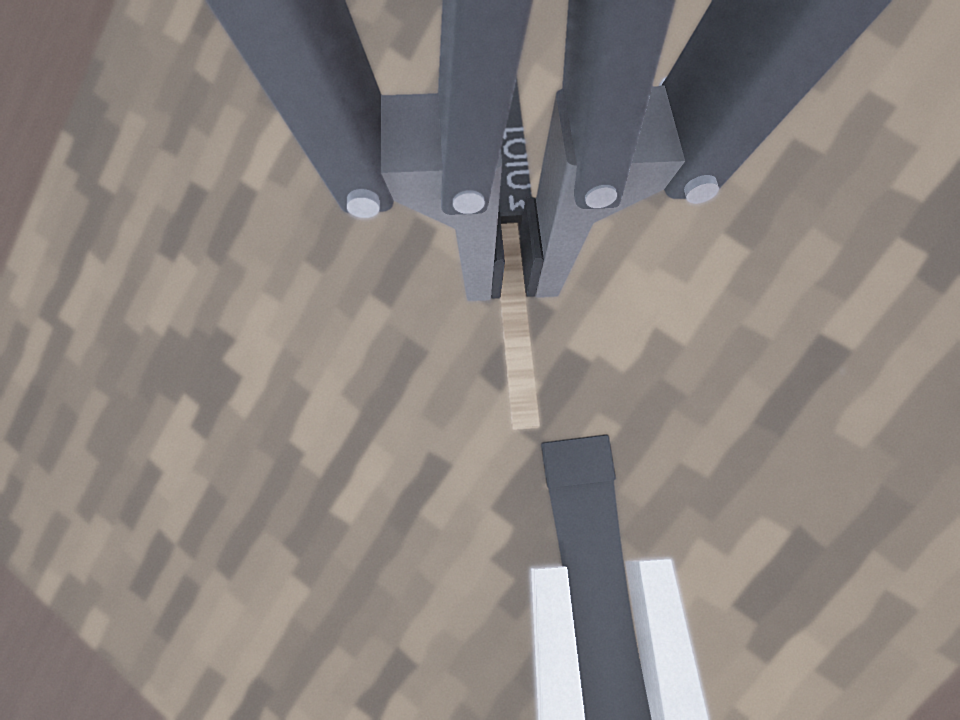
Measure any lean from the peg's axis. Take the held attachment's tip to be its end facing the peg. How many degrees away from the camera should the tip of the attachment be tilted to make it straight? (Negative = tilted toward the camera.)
10.7°
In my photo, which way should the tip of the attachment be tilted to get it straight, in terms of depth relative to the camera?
Away from the camera
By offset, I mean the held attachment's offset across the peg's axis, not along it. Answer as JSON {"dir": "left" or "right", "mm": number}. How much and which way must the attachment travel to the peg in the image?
{"dir": "left", "mm": 9}
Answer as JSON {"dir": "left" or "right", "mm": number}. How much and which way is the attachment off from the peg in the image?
{"dir": "right", "mm": 9}
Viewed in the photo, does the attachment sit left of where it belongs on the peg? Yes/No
No
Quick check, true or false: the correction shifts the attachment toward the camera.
False
